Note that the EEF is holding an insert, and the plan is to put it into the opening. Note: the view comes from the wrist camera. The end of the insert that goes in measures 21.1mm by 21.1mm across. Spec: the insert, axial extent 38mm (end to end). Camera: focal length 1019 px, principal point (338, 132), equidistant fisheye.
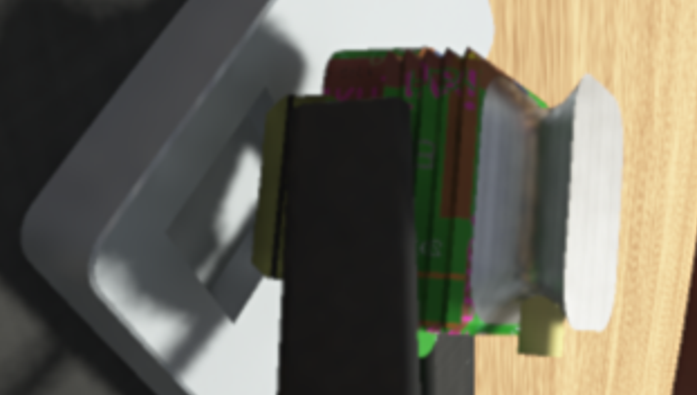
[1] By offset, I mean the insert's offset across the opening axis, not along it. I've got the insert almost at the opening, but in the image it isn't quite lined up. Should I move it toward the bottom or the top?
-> bottom
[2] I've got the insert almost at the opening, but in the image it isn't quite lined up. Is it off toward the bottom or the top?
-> top
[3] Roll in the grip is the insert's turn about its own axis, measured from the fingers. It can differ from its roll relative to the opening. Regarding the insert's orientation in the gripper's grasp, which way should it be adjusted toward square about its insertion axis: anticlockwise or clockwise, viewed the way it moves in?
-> Clockwise
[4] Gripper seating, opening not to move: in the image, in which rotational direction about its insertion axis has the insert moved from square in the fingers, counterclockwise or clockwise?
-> Counterclockwise
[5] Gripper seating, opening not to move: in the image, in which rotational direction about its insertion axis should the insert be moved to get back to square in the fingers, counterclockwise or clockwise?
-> Clockwise
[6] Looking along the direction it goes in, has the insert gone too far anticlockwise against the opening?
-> Yes
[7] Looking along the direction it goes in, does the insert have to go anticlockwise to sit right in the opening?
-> No
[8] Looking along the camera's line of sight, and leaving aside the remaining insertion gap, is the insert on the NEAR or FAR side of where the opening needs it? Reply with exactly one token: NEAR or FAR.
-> FAR
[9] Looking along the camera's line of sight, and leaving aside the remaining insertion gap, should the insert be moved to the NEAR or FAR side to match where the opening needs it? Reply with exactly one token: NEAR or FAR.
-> NEAR
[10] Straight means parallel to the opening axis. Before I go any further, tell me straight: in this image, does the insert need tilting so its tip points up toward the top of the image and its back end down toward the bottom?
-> Yes
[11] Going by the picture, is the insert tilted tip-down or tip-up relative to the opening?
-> tip-down
